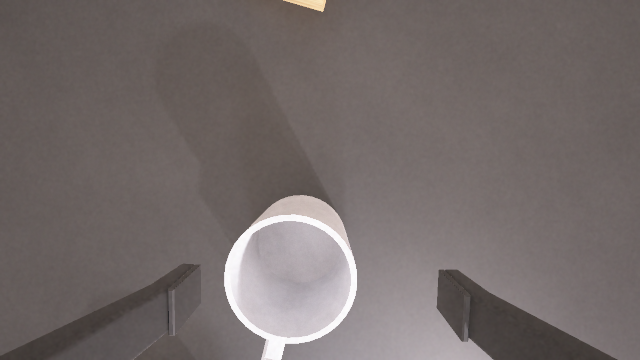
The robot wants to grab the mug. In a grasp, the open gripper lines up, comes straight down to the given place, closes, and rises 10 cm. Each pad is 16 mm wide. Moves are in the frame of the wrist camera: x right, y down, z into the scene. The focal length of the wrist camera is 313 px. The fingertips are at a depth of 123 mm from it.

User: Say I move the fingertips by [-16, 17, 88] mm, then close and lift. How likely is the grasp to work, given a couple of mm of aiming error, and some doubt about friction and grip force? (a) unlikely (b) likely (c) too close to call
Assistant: b
